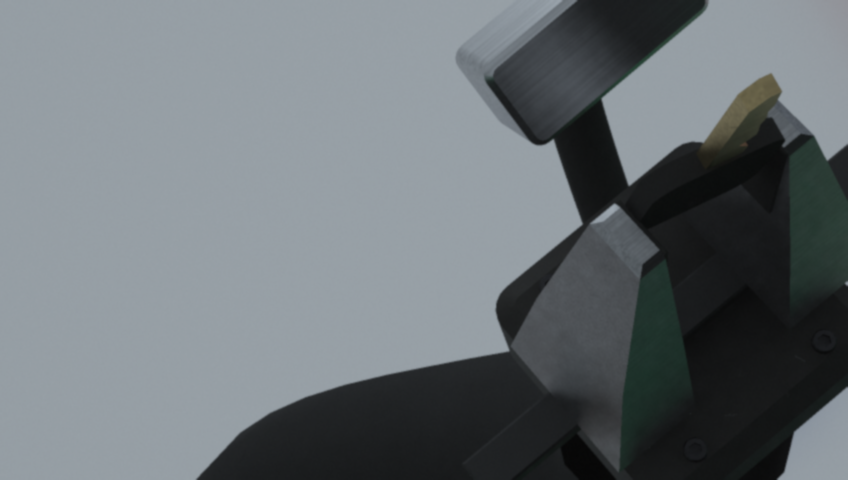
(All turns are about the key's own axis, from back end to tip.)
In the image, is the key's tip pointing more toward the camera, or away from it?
Toward
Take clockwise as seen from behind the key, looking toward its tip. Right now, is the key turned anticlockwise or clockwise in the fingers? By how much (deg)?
Anticlockwise, 13°
